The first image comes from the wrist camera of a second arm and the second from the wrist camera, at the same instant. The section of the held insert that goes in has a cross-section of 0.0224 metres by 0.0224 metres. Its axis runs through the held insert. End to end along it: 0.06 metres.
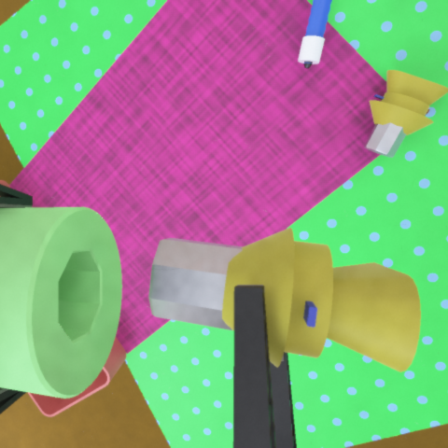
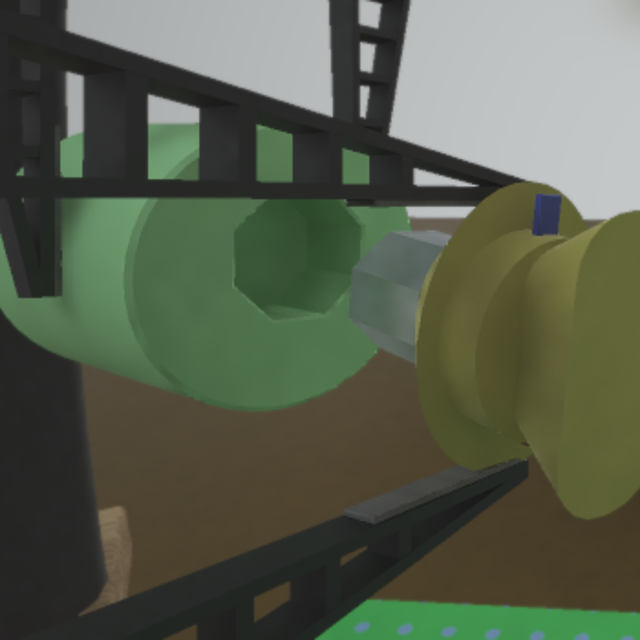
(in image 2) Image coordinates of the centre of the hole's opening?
(303, 254)
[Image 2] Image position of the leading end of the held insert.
(404, 286)
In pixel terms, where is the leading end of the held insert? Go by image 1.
(159, 275)
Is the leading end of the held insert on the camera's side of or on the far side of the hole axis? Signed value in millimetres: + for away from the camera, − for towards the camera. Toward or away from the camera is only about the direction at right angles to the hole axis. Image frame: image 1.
3.8
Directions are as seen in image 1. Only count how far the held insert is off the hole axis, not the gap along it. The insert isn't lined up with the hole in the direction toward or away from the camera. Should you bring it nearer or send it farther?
Nearer
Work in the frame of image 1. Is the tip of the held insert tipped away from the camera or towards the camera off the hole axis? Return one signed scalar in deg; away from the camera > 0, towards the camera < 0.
-6
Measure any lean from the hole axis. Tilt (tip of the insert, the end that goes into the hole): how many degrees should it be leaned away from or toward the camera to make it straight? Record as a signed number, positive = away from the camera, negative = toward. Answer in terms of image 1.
6°
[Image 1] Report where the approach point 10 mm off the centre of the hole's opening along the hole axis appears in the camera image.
(112, 296)
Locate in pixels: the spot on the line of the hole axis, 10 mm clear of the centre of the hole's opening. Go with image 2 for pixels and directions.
(334, 258)
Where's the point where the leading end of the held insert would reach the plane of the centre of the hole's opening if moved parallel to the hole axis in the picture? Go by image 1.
(90, 272)
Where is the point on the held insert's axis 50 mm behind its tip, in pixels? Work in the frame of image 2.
(578, 348)
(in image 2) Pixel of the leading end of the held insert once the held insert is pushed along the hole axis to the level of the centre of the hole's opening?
(331, 275)
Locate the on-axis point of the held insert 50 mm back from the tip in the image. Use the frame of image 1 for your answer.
(342, 303)
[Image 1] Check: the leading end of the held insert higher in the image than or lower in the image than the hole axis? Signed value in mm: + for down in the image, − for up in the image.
-6.9
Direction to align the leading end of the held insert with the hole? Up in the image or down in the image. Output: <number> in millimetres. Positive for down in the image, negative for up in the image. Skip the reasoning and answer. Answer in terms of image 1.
6.9
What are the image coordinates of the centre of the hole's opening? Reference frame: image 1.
(82, 294)
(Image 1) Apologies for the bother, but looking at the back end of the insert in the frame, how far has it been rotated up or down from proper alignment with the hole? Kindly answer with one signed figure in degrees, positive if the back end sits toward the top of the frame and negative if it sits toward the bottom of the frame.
-6°
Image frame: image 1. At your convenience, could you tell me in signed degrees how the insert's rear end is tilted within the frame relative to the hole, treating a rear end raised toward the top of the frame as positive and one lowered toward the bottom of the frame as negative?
-6°
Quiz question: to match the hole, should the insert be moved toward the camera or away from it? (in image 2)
Toward it
